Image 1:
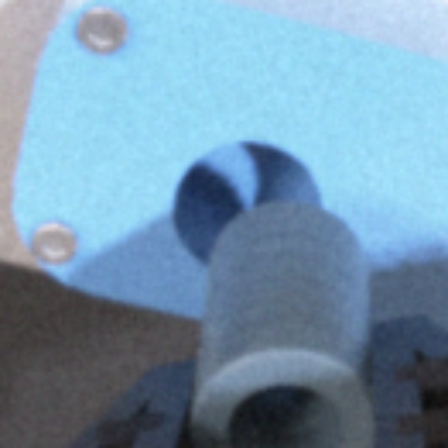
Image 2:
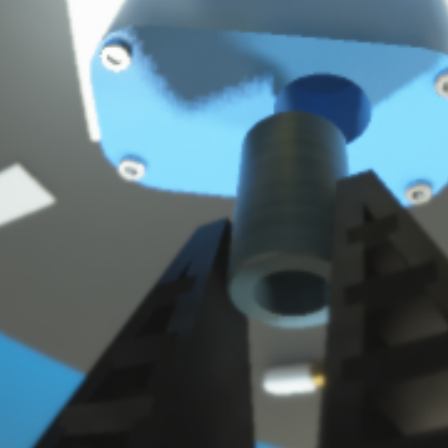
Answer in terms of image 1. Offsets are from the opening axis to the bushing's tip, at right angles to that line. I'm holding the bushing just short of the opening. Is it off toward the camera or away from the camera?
It's off away from the camera.

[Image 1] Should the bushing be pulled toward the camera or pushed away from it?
pulled

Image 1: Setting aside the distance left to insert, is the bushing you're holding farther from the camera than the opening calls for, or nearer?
Farther

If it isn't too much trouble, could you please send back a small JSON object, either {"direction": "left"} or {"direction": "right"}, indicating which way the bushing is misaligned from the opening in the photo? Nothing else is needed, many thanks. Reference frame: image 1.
{"direction": "right"}

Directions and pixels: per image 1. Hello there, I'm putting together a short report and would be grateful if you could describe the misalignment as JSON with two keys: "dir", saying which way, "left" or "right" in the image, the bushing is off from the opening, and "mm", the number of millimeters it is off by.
{"dir": "right", "mm": 4}

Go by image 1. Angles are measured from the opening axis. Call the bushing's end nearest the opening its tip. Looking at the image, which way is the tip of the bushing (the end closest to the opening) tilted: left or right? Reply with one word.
right

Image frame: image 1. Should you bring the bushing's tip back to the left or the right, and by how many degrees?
The left, 2.8°

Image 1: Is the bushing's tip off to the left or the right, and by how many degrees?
The right, 2.8°
